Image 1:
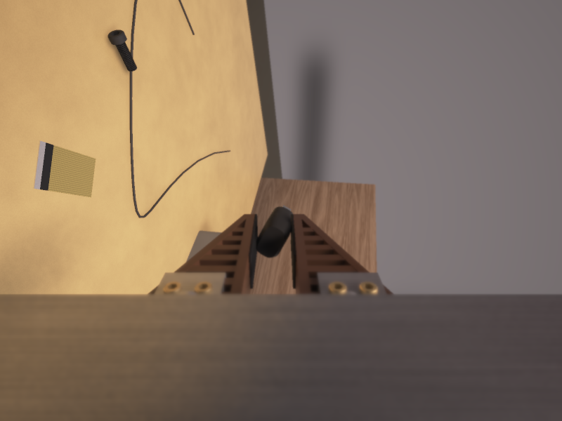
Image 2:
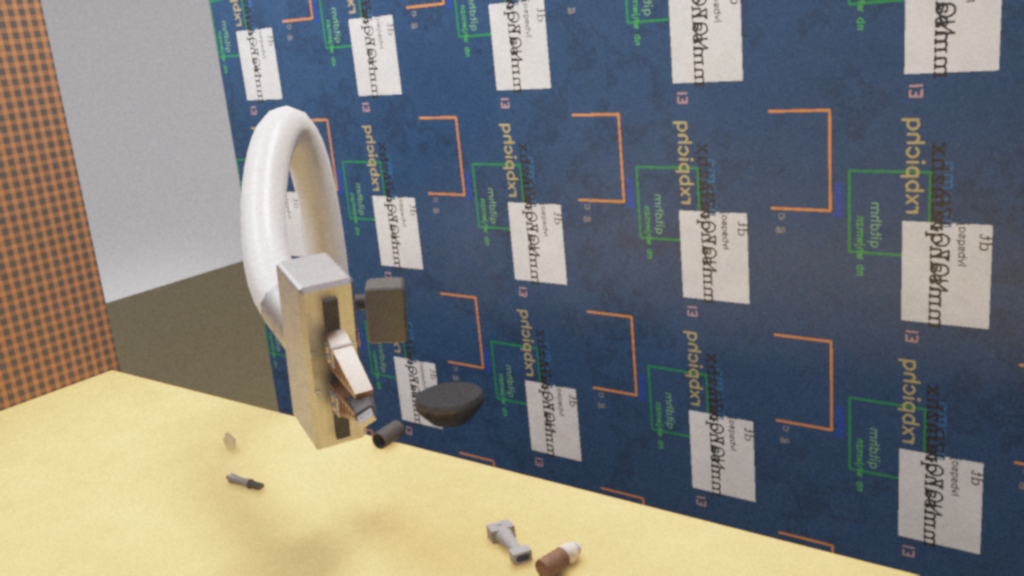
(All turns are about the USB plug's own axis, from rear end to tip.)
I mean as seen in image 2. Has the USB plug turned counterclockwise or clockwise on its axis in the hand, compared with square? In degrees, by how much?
28° counterclockwise
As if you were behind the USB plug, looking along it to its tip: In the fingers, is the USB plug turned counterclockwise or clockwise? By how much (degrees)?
28° clockwise
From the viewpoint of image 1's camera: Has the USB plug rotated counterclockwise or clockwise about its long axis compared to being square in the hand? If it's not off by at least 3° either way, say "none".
clockwise
